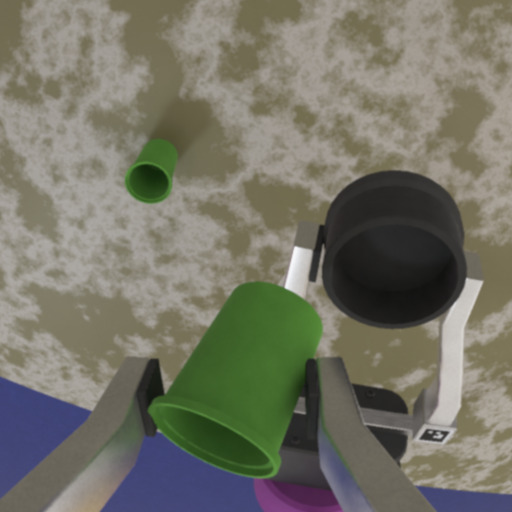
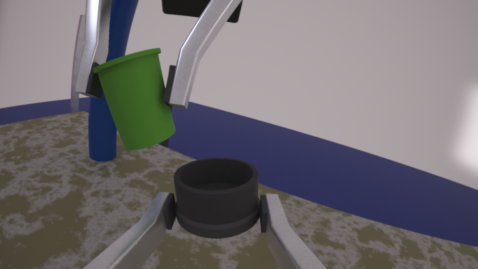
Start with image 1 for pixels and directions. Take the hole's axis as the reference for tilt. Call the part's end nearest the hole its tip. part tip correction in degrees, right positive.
-11
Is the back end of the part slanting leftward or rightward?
It slants leftward.
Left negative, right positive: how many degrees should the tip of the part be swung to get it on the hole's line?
-11°
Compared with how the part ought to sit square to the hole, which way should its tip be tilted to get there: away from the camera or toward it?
Away from the camera
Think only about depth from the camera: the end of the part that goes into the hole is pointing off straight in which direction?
Toward the camera
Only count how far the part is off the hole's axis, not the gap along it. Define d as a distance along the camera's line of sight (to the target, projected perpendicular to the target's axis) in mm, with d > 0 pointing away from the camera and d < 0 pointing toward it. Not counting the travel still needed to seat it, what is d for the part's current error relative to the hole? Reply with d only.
2.1
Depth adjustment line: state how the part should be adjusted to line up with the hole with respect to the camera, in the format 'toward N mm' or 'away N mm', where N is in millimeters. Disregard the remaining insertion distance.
toward 2.1 mm
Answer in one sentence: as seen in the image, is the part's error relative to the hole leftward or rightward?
Its error is leftward.
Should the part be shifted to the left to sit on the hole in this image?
No
